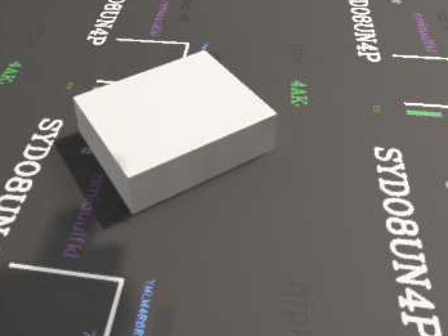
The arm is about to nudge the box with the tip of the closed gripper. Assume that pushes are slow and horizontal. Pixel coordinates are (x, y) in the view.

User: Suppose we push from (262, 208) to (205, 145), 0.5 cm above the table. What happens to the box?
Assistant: It slides, and turns counterclockwise by about 15° (seen from above).
